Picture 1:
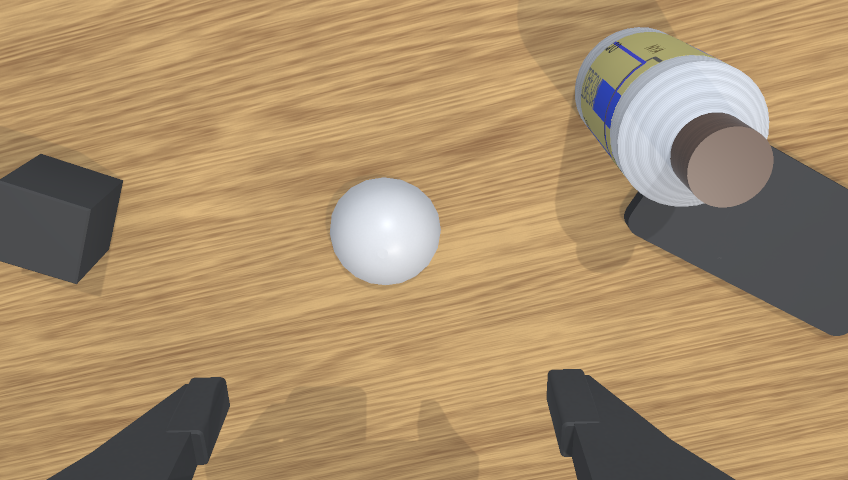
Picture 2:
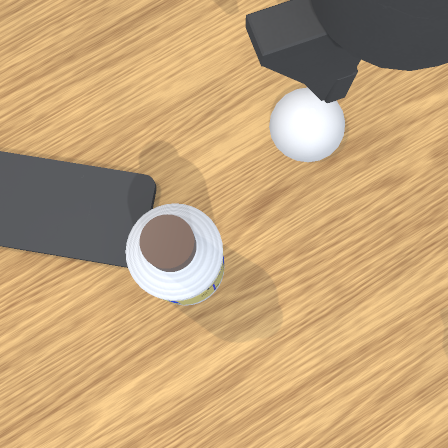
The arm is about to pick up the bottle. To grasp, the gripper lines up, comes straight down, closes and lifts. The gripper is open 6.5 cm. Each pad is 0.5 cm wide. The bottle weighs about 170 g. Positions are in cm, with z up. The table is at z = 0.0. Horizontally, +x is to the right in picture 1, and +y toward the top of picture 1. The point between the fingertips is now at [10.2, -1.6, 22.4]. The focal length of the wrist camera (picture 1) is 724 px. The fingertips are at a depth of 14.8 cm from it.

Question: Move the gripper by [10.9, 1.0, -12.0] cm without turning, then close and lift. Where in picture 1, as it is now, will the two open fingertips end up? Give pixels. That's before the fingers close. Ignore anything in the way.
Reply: [619, 160] and [806, 155]

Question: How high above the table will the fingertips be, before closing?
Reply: 10.4 cm

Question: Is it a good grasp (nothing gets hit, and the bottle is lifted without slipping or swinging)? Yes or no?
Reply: Yes

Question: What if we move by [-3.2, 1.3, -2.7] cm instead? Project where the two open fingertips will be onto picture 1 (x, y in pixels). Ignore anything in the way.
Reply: [113, 275] and [394, 269]

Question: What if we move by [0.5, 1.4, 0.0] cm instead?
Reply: [244, 331] and [575, 324]

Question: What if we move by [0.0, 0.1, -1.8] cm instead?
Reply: [248, 340] and [534, 333]

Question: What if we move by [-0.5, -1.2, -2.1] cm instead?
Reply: [233, 383] and [506, 376]
